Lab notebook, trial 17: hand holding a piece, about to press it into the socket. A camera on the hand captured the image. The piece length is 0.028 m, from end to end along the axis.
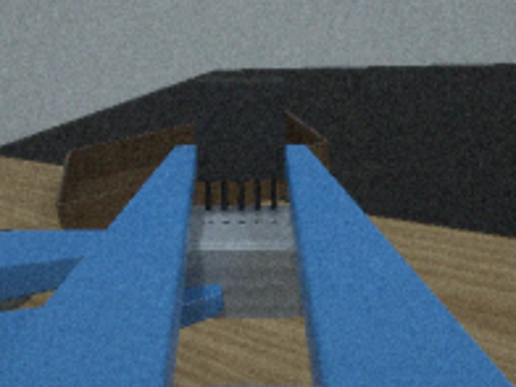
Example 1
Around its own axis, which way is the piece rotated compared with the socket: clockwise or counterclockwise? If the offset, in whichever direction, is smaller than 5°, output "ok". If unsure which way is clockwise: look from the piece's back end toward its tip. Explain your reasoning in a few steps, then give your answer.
Across its tip, its midline runs from [205, 209] to [276, 208]
Matched to the socket, that would run from [205, 209] to [276, 208]
So it's rolled about 0°
So: ok
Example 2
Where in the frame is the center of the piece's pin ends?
[241, 209]
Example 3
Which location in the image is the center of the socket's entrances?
[241, 221]
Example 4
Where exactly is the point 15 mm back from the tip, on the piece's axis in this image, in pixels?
[240, 141]
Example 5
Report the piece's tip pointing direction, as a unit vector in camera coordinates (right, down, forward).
[0.01, 0.98, 0.19]
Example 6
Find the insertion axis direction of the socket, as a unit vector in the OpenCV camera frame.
[0.01, 0.98, 0.19]
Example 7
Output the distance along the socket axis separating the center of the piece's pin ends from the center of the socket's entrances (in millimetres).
1.6
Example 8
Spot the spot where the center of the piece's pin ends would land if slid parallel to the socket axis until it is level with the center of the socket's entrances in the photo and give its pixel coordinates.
[241, 216]
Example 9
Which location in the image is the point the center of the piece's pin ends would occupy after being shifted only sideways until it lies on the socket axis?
[241, 214]
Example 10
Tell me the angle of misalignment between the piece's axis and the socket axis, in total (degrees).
0
